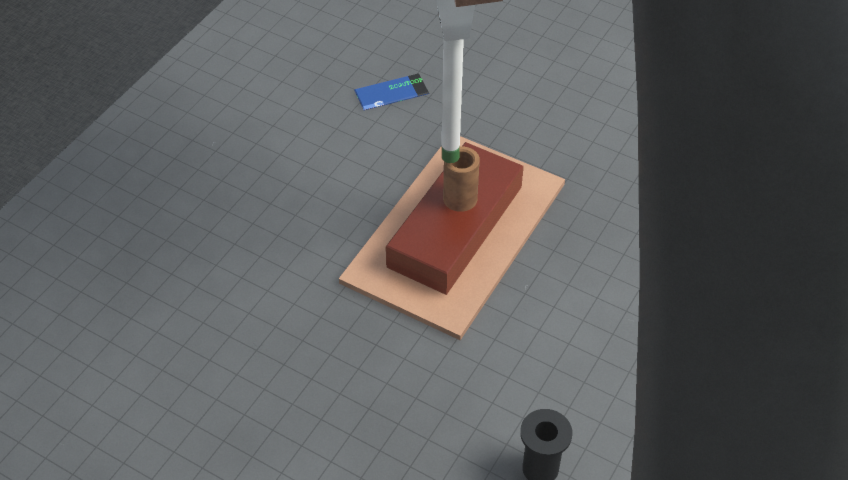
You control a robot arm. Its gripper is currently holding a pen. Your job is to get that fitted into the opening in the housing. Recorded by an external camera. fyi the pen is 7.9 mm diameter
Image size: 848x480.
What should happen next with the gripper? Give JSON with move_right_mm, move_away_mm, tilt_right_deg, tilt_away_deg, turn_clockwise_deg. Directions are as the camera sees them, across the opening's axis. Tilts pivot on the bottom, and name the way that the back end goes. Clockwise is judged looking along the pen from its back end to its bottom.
{"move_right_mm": 5.0, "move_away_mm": 2.5, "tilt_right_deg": 0, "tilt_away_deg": 0, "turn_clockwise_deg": 0}
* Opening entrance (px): (461, 158)
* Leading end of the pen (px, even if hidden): (450, 158)
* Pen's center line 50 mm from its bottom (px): (452, 73)
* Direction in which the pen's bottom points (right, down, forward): [0.00, 0.63, 0.78]
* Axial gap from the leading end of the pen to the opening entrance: 2.9 mm
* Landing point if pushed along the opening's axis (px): (450, 162)
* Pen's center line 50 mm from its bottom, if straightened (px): (452, 73)
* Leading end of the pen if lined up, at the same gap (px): (461, 154)
